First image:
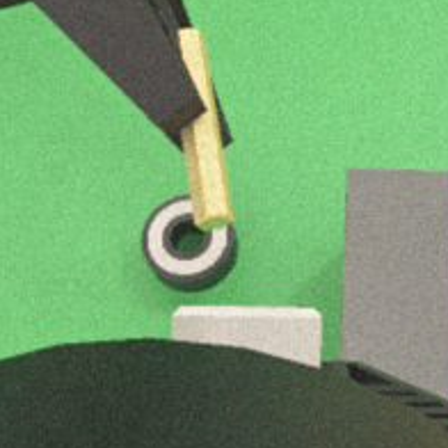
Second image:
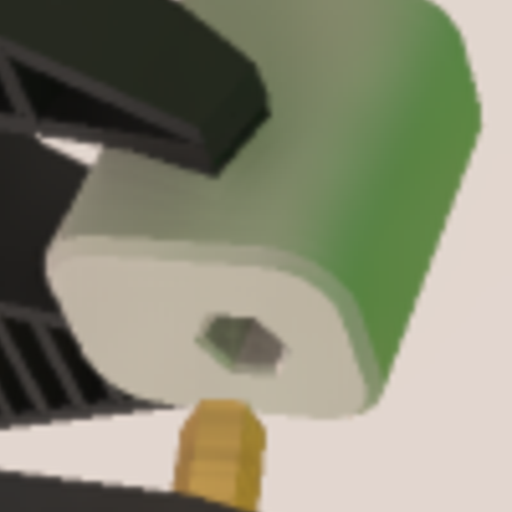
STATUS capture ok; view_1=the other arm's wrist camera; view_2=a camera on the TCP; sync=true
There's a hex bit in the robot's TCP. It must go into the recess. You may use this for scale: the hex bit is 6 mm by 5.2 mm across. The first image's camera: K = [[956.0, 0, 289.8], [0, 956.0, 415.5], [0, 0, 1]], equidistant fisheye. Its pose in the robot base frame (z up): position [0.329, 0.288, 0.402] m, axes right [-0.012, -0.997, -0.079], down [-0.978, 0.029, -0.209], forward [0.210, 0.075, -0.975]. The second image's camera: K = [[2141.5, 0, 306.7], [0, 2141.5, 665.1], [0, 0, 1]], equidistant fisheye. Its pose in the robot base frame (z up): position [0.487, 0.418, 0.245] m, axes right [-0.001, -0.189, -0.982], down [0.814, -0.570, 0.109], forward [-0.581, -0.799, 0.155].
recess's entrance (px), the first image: [255, 307]
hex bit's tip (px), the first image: [214, 223]
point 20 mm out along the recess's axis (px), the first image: [258, 169]
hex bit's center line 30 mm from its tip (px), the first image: [189, 58]
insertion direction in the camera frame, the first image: [-0.02, 0.99, 0.12]
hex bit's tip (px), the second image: [224, 425]
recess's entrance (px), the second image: [242, 346]
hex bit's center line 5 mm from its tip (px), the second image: [218, 472]
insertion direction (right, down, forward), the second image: [0.31, -0.84, 0.45]
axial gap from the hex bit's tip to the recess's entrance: 0.012 m
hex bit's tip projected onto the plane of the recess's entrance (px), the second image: [280, 293]
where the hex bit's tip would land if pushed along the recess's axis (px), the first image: [213, 306]

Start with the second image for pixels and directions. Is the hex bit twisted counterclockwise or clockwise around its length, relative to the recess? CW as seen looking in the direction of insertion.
clockwise

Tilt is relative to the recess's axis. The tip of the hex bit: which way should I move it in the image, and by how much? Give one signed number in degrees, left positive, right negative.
-10°

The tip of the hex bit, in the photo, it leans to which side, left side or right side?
left

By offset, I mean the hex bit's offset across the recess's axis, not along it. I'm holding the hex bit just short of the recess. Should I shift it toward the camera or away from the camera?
I should shift it away from the camera.

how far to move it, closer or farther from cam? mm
farther, 8 mm

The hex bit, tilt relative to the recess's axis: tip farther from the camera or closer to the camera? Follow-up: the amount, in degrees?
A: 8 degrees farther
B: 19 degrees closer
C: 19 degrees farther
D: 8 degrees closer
C

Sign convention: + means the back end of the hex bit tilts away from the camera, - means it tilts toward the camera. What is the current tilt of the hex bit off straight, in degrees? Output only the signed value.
-19
